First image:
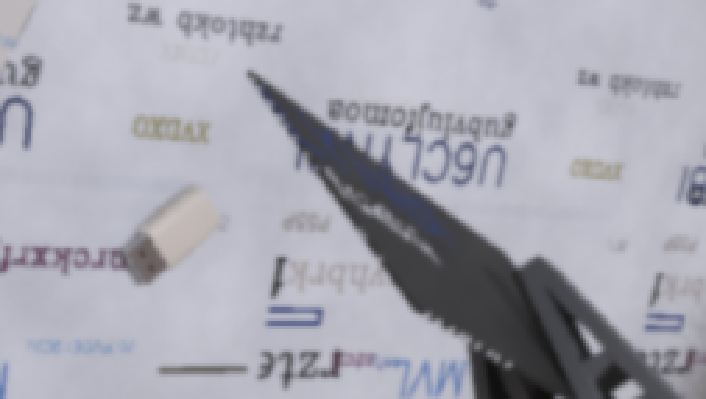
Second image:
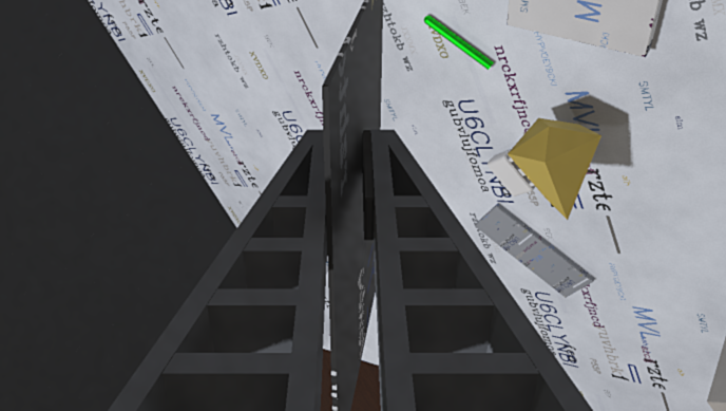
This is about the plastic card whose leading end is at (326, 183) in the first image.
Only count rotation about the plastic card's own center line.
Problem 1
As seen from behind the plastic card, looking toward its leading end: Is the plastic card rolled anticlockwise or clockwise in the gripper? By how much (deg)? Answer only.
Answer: clockwise, 10°
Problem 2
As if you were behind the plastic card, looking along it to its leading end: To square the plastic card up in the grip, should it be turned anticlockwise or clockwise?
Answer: anticlockwise
